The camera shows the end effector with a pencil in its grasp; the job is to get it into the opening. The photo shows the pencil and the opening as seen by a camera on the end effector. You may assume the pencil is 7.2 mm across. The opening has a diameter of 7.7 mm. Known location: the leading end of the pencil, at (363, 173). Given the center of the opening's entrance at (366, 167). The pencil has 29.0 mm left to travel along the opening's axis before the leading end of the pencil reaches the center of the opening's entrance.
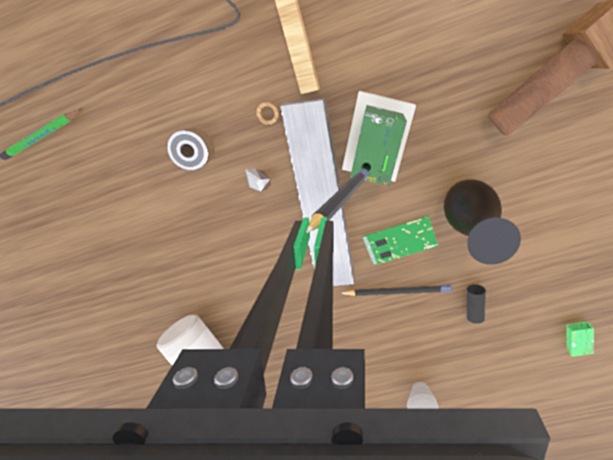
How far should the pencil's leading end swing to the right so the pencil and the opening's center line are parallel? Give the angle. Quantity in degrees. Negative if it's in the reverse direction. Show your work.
Leading end at (363, 173)
50 mm back along its center line: (345, 192)
If it were straight, that would be at (360, 200)
The difference has a component of 15.2 px to the left
At about 1.83 px/mm, that's 15.2 / 1.83 = 8.3 mm
Its back end leans asin(8.3 / 50) = 10° that way, so its leading end points to the right
Final answer: -10

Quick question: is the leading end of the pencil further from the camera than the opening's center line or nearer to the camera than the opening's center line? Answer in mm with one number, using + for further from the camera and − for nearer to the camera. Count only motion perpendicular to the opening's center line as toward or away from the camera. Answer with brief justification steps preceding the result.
Leading end at (363, 173), opening at (366, 167)
Gap along the axis ≈ 29.0 mm
Pushed straight in, it lands at (364, 162)
Its miss has a component of 4.6 px nearer to the camera
Scale that way ≈ 1.28 px/mm
Offset = 4.6 / 1.28 = 3.6 mm
Final answer: -3.6

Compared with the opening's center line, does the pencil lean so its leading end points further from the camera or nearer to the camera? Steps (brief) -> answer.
Leading end at (363, 173)
50 mm back along its center line: (345, 192)
If it were straight, that would be at (360, 200)
The difference has a component of 6.3 px nearer to the camera
At about 1.71 px/mm, that's 6.3 / 1.71 = 3.7 mm
Its back end leans asin(3.7 / 50) = 4° that way, so its leading end points further from the camera
Final answer: further

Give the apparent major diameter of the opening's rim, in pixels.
10

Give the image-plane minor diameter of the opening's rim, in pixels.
10

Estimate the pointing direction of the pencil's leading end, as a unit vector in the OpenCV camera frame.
[0.19, -0.27, 0.94]
